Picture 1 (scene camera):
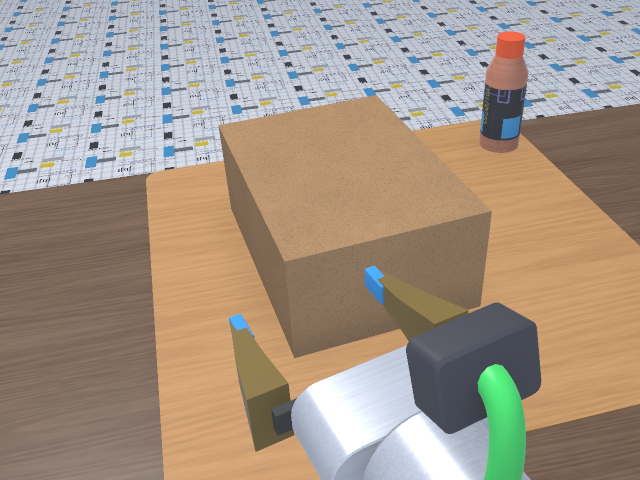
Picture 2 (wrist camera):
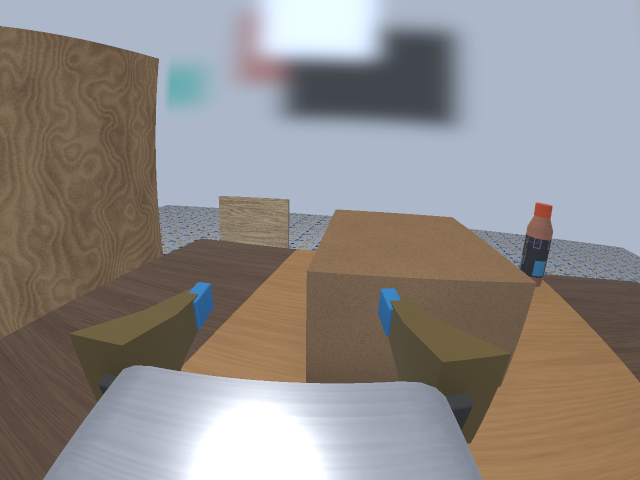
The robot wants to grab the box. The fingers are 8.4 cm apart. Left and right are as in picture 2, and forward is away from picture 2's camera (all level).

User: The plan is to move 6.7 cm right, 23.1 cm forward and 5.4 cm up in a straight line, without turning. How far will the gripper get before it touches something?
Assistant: All the way
